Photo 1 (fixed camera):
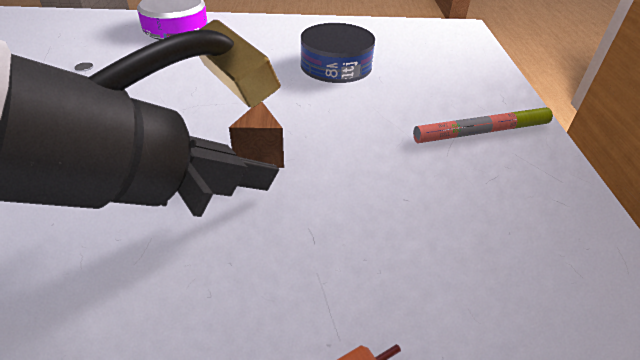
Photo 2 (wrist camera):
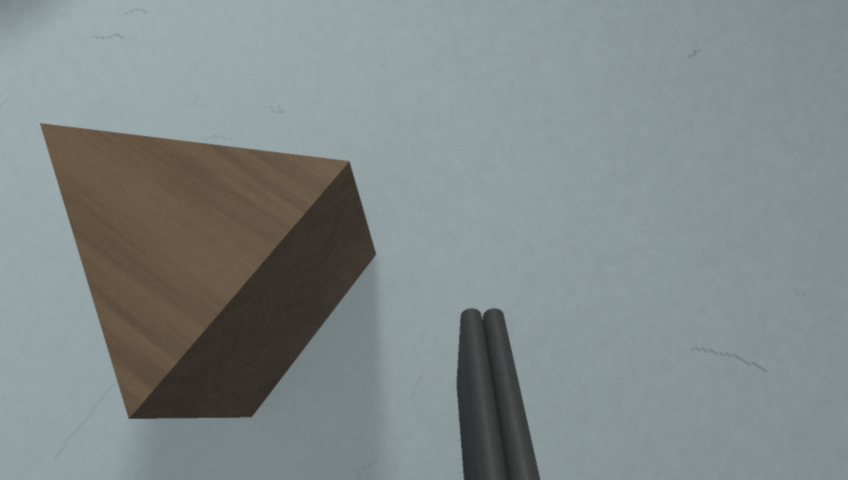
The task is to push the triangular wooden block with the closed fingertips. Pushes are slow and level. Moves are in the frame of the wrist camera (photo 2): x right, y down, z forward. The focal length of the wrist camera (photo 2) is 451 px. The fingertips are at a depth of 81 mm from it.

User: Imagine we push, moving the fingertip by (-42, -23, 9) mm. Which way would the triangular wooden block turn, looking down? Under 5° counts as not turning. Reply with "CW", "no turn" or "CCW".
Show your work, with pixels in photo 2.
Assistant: The push goes from (478, 348) to (261, 224).
In photo 2, it goes mostly left.
The center of mass is at (232, 266). Projected to the push's height, it's at (243, 274).
The push's line passes above the center of mass.
Pushing left, above the center of mass, turns it counterclockwise.
Answer: CCW

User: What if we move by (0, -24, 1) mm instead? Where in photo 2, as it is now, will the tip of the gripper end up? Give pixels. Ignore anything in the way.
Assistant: (477, 216)

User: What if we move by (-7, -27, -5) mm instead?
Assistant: (441, 196)
